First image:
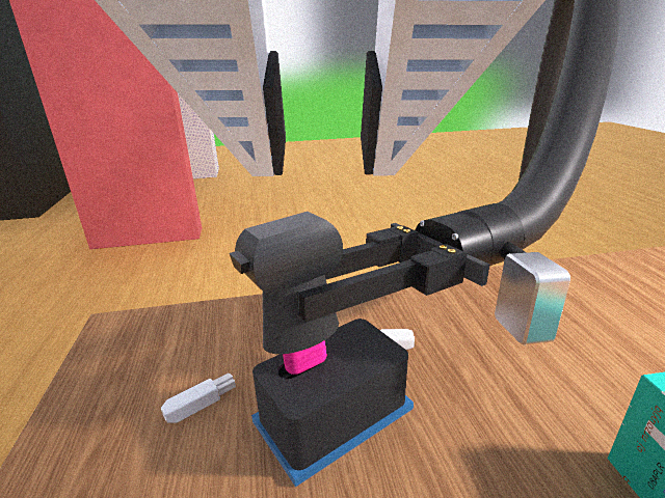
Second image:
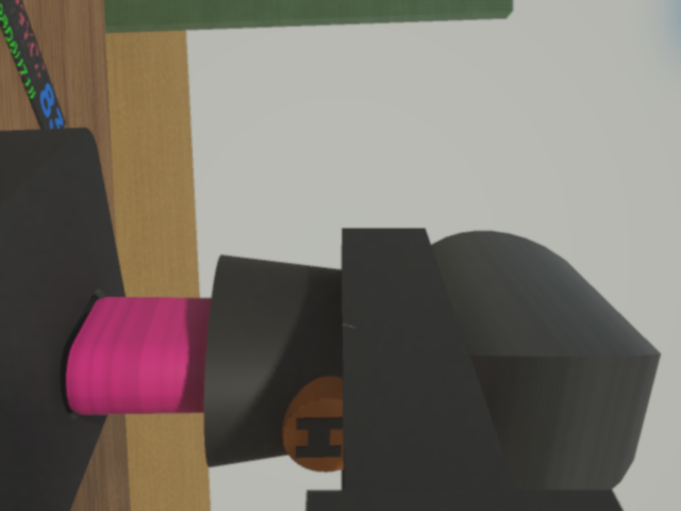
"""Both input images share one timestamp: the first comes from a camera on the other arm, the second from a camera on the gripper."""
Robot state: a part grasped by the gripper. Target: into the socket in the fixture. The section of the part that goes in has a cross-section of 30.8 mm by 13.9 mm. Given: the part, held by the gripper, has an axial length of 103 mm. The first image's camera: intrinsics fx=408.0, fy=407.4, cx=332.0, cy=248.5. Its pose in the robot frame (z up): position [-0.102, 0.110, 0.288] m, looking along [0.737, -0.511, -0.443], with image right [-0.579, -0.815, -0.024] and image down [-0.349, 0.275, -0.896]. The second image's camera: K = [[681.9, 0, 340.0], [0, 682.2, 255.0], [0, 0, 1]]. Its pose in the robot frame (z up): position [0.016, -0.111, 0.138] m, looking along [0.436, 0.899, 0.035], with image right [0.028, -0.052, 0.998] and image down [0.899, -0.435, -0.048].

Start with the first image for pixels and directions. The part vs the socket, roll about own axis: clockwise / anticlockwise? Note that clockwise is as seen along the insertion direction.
clockwise

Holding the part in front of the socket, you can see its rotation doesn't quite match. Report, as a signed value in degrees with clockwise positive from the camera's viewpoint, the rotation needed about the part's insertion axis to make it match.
-3 degrees

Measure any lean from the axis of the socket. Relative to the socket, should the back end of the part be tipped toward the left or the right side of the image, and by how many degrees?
Toward the right side, 4 degrees

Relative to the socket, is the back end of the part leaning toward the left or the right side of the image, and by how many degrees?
Toward the left side, 4 degrees

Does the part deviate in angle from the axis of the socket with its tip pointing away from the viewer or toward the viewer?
toward

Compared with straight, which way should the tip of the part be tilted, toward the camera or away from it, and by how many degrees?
Away from the camera, 3°

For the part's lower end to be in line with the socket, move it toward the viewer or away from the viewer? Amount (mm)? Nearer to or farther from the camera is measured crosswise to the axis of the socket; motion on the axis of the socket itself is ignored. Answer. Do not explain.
0.0 mm
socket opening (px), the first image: (299, 365)
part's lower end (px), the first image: (306, 362)
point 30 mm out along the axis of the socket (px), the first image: (296, 330)
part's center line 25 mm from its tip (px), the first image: (301, 332)
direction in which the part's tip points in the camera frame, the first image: [0.10, 0.91, 0.40]
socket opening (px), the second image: (88, 350)
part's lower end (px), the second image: (88, 351)
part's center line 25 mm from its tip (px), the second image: (219, 351)
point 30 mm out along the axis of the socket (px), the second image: (238, 342)
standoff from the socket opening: 1.6 mm
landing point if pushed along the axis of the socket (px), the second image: (79, 352)
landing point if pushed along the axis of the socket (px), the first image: (306, 364)

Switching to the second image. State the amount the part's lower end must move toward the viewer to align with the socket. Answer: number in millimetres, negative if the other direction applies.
-5.1
